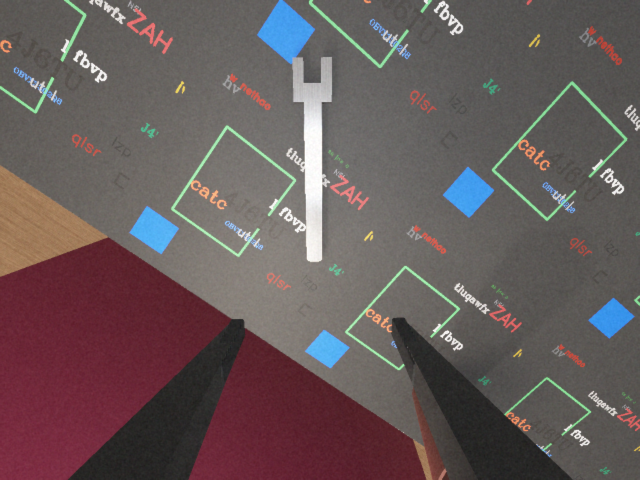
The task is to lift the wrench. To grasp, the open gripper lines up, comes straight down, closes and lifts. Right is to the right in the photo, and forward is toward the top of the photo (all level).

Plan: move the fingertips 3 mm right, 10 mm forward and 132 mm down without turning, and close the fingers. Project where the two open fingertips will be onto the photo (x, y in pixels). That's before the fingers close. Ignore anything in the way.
(278, 248) and (364, 247)

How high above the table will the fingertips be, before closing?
7 mm

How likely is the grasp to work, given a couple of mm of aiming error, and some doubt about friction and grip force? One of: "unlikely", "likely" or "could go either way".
could go either way
